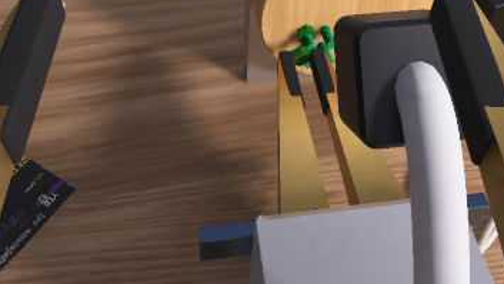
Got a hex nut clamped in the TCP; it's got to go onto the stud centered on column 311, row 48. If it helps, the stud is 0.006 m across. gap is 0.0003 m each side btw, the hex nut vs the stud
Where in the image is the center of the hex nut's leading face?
[298, 52]

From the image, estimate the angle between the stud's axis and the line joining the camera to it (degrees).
50°

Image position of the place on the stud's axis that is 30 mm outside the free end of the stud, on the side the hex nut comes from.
[328, 91]

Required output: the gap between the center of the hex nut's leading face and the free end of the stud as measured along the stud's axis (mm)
4.6 mm

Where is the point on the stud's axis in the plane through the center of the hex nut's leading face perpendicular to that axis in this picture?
[314, 54]

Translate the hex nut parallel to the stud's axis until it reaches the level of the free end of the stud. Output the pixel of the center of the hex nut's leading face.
[296, 46]

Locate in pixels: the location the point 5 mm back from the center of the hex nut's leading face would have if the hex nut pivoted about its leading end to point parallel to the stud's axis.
[301, 59]

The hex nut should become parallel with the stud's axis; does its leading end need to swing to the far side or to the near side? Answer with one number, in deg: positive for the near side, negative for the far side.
-4

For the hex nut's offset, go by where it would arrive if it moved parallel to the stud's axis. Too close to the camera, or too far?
Too close.

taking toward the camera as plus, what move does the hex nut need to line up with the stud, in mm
-6.1 mm

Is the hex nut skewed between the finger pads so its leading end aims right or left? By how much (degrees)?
Hard to tell from this view: somewhere between 13° left and 23° right. I'd look again from closer, or from another side.
